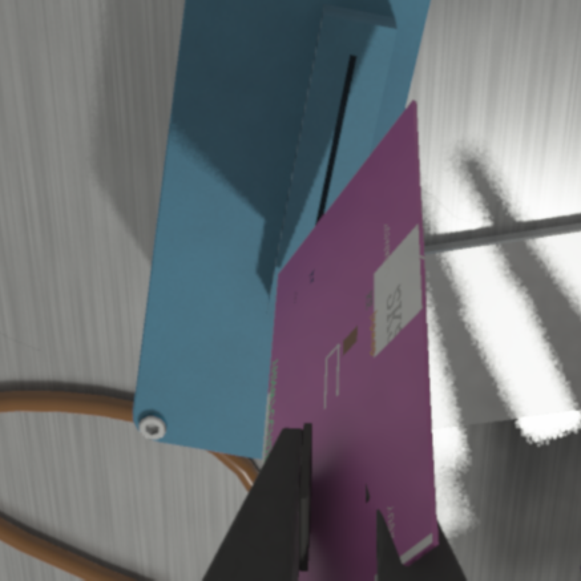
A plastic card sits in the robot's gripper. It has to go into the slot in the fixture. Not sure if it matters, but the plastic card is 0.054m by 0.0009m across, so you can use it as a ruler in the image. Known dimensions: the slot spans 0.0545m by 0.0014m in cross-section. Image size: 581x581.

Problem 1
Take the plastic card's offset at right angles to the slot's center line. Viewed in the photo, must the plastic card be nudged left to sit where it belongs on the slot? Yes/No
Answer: Yes

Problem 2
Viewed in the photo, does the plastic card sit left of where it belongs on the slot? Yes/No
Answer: No

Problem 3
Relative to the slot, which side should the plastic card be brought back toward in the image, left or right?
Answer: Left

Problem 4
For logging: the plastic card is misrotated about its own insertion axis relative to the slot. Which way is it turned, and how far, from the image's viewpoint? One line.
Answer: clockwise 18 degrees

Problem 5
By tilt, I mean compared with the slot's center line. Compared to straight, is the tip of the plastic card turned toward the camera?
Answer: Yes

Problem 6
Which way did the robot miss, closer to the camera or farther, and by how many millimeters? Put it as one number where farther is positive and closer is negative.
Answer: -1.7 mm

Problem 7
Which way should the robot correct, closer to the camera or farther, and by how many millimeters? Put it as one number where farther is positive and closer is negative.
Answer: +1.7 mm

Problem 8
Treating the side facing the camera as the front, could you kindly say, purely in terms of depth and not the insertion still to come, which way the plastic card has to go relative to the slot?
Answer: Toward the back

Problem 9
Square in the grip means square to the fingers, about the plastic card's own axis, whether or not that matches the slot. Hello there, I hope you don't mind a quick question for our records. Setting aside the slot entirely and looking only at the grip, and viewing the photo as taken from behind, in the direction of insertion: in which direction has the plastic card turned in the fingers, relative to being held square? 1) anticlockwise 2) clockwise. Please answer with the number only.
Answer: 2

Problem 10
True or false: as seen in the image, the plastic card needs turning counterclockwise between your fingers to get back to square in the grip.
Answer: True
